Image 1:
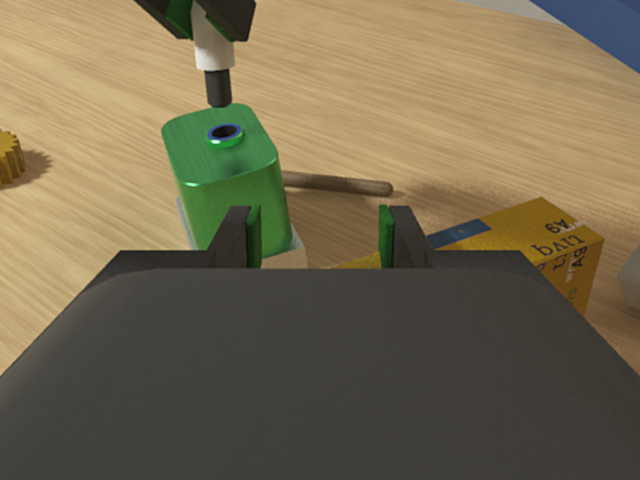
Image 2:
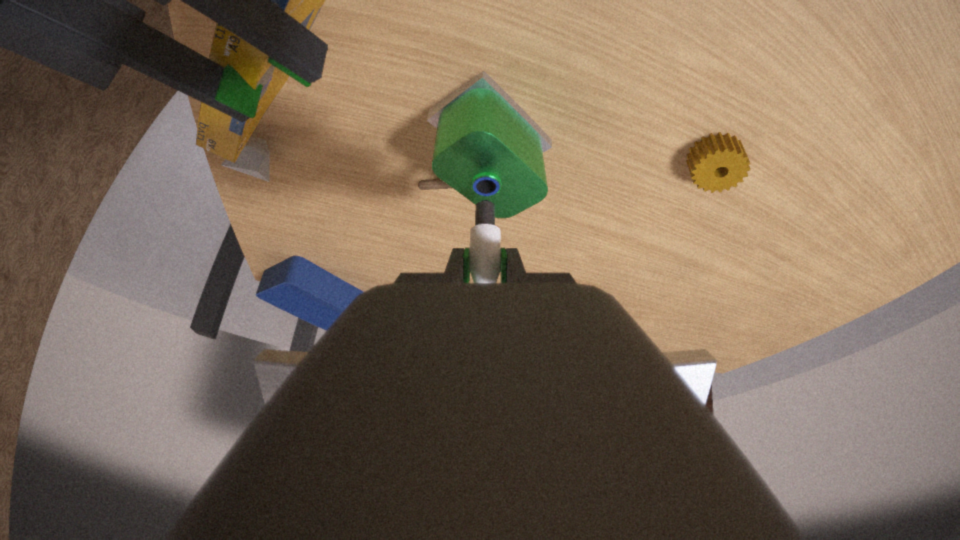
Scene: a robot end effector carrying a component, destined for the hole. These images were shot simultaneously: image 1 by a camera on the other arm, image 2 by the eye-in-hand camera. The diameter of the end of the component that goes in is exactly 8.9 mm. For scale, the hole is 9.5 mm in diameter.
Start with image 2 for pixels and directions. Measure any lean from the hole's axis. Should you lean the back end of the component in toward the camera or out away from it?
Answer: toward
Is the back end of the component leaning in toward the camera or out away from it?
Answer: away
